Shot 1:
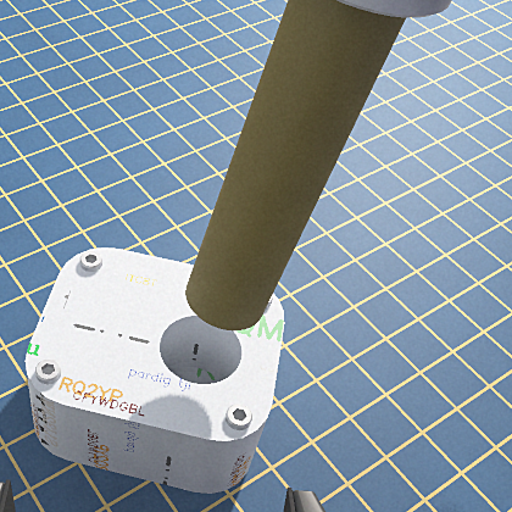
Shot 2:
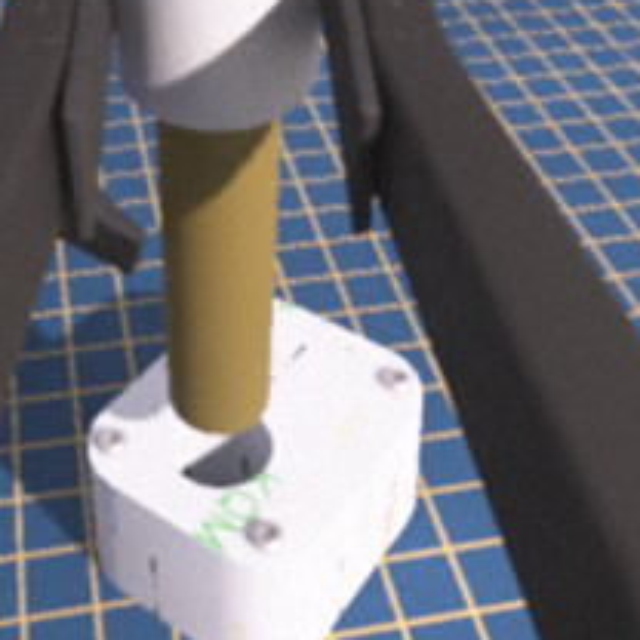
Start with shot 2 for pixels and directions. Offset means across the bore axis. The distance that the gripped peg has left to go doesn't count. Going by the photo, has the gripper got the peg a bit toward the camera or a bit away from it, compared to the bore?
A bit toward the camera, 3.1 mm.

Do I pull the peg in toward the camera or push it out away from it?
Push it out away from the camera, 3.1 mm.

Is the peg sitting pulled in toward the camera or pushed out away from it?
Pulled in toward the camera, 3.1 mm.

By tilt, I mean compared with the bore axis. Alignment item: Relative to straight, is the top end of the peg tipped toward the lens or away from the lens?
The top end is tipped 10° toward the lens.

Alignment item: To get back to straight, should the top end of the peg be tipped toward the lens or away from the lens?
The top end should be tipped 10° away from the lens.
